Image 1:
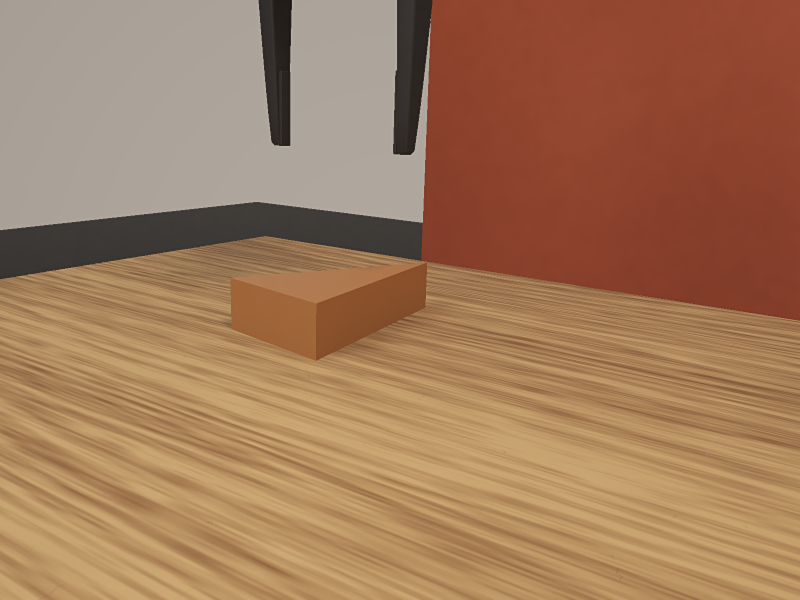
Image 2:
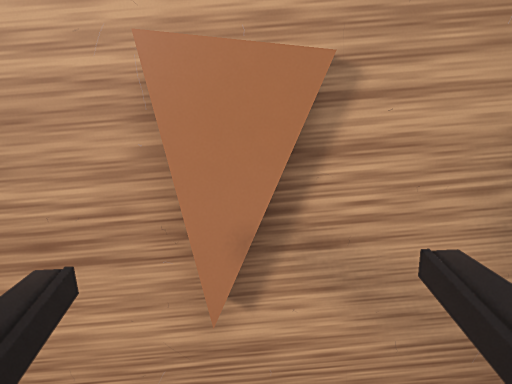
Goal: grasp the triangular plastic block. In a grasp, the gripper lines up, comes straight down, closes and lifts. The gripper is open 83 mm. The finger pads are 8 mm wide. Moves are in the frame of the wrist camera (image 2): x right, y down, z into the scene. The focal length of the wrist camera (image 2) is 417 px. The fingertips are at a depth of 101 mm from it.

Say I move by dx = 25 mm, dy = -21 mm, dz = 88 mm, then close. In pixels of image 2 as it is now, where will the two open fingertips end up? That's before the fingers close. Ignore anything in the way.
(215, 192) and (397, 183)

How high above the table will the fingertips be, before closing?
14 mm

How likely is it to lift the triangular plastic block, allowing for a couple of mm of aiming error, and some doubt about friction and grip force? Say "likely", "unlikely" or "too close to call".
unlikely

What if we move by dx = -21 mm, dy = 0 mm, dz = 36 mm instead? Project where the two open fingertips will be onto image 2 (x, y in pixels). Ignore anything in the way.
(59, 256) and (312, 244)
